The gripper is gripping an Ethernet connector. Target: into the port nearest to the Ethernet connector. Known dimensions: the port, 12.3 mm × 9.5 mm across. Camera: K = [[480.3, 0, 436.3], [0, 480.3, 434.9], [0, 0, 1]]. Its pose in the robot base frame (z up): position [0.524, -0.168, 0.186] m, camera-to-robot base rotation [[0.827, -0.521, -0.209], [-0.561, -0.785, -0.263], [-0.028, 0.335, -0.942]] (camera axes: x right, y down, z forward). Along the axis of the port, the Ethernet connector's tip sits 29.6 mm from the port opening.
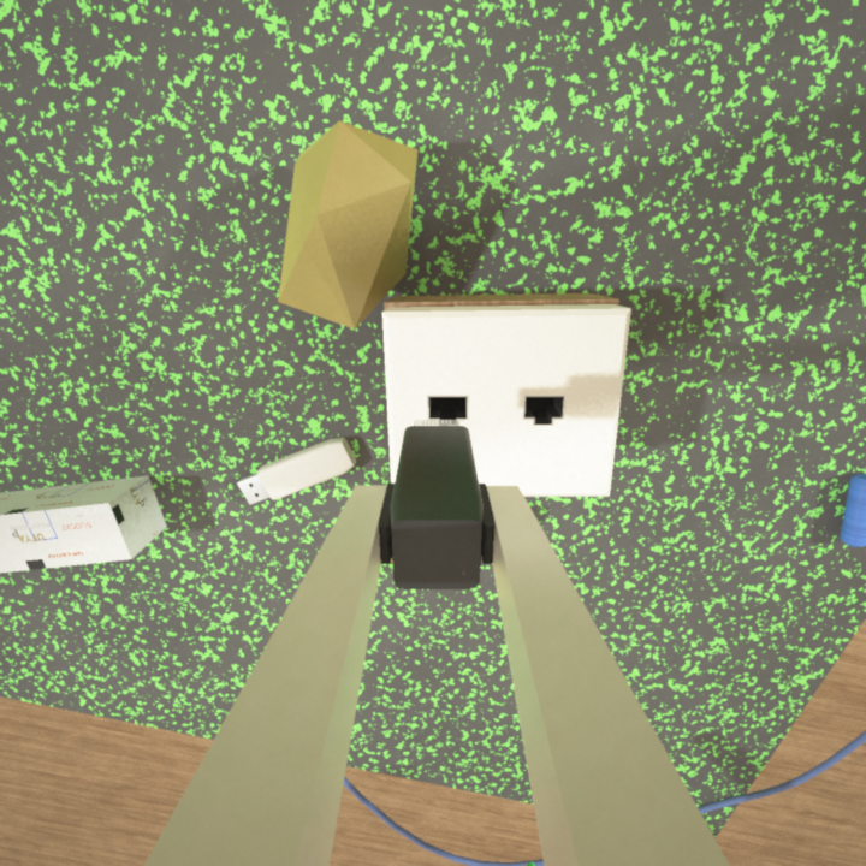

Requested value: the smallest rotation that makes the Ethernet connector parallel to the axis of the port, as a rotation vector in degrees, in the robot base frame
[-2, -1, 0]
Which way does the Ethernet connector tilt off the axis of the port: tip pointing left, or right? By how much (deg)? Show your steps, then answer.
Tip at (436, 431)
50 mm back along its center line: (436, 532)
If it were straight, that would be at (428, 528)
The difference has a component of 8.2 px right
At about 5.95 px/mm, that's 8.2 / 5.95 = 1.4 mm
Its back end leans asin(1.4 / 50) = 2° that way, so its tip points left
=> Left, 2 degrees
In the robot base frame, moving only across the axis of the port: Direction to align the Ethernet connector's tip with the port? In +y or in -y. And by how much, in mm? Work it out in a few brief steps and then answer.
Move right ≈ 2.9 mm, along [0.80, -0.60, 0.00]
Move away from the camera ≈ 2.0 mm, along [-0.60, -0.80, 0.00]
y: 2.9 × -0.6 + 2.0 × -0.8 = -3.3 mm
=> -y, 3.3 mm
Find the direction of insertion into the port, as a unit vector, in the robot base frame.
[0.00, 0.00, -1.00]
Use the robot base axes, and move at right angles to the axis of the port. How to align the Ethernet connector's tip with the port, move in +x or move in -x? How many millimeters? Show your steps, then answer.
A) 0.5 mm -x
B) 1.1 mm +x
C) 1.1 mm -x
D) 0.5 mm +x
Move right ≈ 2.9 mm, along [0.80, -0.60, 0.00]
Move away from the camera ≈ 2.0 mm, along [-0.60, -0.80, 0.00]
x: 2.9 × 0.8 + 2.0 × -0.6 = 1.1 mm
=> B
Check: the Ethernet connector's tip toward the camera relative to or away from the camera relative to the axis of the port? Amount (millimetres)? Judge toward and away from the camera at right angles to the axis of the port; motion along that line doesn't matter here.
Toward, 2.0 mm
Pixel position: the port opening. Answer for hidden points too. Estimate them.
(447, 407)
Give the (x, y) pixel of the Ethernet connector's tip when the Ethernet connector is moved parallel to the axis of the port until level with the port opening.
(439, 401)
